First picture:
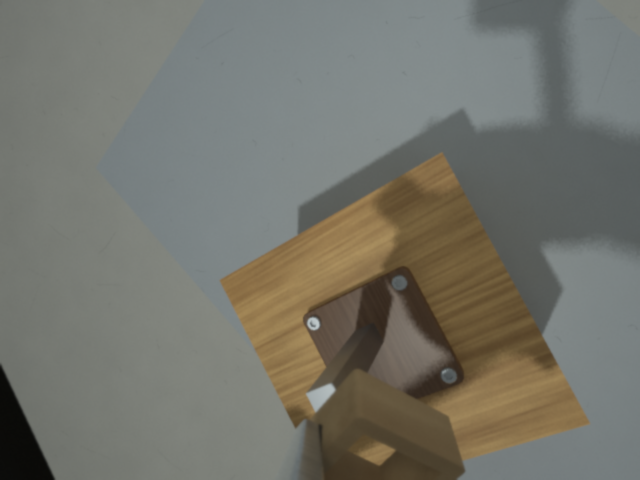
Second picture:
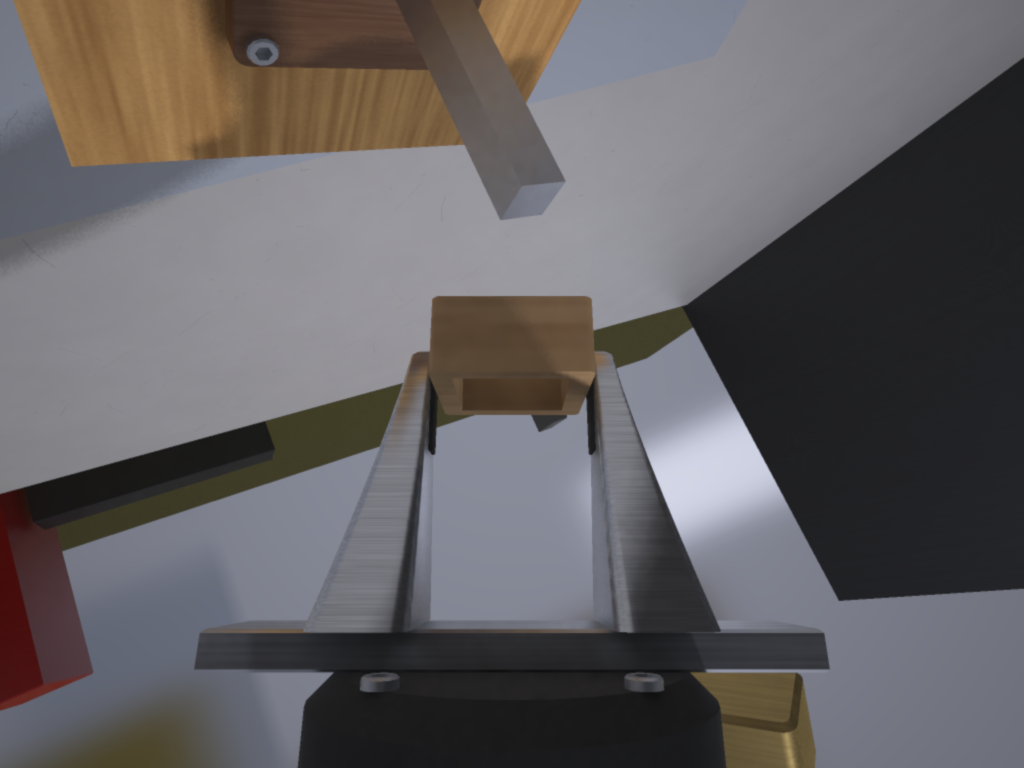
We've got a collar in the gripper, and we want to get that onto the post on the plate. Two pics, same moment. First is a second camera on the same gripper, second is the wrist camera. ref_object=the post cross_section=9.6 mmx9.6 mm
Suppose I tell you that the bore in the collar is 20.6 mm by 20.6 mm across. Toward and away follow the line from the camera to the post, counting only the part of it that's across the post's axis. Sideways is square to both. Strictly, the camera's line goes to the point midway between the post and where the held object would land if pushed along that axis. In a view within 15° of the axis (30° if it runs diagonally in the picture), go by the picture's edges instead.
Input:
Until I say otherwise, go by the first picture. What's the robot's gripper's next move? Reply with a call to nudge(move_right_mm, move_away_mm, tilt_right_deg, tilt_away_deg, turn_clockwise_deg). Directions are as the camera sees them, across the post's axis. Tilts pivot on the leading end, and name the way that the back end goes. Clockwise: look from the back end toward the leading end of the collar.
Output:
nudge(-13.5, 11.6, -22, -10, 25)
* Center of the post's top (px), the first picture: (326, 402)
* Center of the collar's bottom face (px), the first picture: (370, 427)
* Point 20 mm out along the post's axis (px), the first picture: (301, 440)
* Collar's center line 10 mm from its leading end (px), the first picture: (373, 463)
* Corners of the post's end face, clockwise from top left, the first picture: (305, 393), (331, 382), (346, 411), (320, 421)
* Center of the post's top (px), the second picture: (532, 201)
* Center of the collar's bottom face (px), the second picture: (511, 327)
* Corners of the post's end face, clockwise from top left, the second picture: (522, 185), (566, 181), (542, 214), (500, 220)
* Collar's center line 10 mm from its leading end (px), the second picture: (511, 375)
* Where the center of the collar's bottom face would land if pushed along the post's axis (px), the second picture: (479, 257)
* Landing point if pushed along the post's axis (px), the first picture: (382, 396)

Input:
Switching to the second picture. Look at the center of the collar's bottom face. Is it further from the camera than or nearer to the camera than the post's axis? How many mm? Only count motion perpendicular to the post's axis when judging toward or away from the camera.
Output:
Further, 11.3 mm

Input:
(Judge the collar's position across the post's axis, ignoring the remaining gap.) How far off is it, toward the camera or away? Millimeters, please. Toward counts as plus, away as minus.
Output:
-11.3 mm
